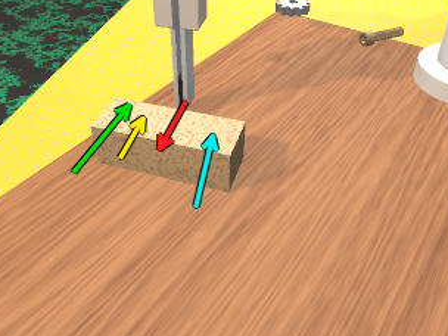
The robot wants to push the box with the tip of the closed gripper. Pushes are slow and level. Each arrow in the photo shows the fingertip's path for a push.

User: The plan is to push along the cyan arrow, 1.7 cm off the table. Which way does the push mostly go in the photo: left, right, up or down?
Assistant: up

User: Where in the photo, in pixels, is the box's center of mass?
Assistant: [169, 142]

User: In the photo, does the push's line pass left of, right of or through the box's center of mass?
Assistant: Right of it

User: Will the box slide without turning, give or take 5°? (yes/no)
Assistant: no
